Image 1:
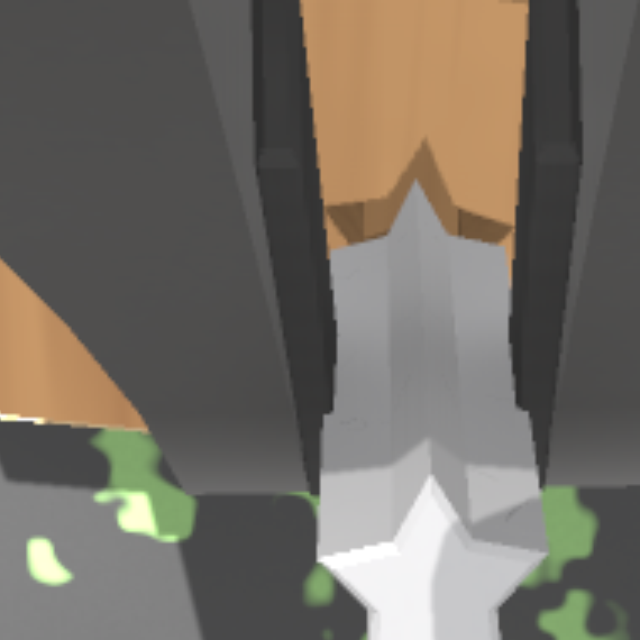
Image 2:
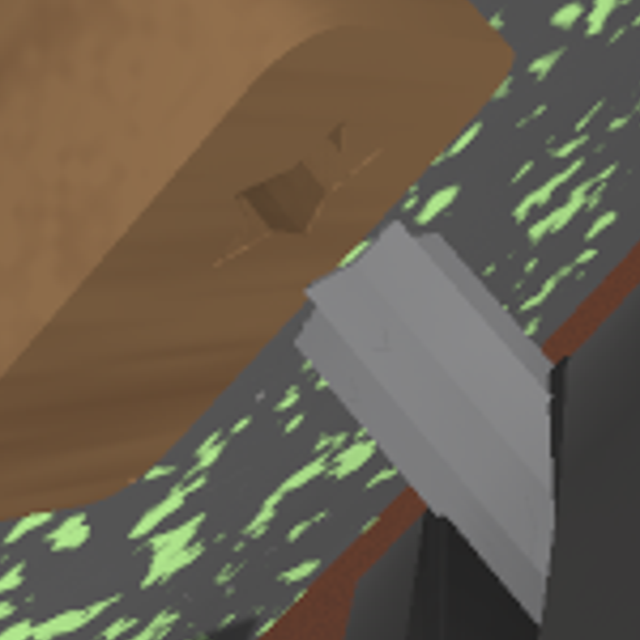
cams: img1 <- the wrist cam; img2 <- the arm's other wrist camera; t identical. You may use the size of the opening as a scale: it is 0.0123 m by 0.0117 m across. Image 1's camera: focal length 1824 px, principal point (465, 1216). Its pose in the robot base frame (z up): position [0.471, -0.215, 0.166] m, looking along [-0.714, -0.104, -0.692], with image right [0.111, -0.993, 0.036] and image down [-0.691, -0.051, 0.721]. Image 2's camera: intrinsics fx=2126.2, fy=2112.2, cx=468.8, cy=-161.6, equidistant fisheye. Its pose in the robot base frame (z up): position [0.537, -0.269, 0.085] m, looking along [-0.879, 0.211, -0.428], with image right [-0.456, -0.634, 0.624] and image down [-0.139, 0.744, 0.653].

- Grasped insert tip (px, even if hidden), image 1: (418, 276)
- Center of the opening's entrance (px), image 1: (416, 251)
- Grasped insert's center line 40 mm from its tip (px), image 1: (433, 587)
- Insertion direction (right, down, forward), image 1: [-0.04, -0.72, 0.69]
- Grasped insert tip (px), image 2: (357, 273)
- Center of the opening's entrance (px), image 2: (297, 194)
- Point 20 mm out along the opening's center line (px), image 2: (511, 446)
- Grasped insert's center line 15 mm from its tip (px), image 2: (522, 467)
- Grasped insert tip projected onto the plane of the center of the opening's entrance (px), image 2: (291, 194)
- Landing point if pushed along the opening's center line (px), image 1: (416, 240)
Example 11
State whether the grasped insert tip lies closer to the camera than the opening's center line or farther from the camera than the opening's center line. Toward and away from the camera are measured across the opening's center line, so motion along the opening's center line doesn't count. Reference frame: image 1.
Closer
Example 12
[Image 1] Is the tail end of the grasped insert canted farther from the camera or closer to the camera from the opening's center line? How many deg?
0°
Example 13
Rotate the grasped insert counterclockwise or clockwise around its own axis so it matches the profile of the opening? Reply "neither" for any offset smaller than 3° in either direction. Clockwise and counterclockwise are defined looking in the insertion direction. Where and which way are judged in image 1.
Clockwise
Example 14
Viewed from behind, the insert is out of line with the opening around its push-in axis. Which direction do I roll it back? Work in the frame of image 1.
Clockwise
